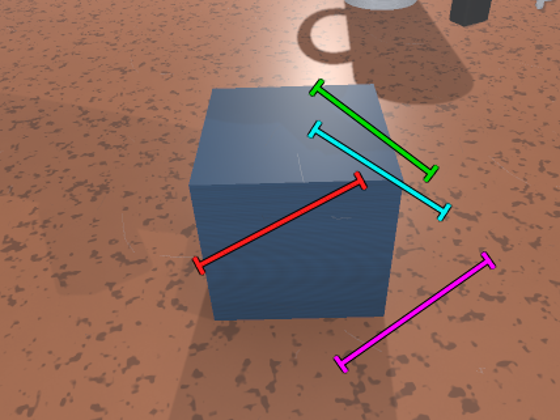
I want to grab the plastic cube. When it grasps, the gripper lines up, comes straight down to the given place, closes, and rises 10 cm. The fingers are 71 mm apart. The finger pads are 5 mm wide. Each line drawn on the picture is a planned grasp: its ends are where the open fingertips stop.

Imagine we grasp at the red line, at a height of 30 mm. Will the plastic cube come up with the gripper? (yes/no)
no
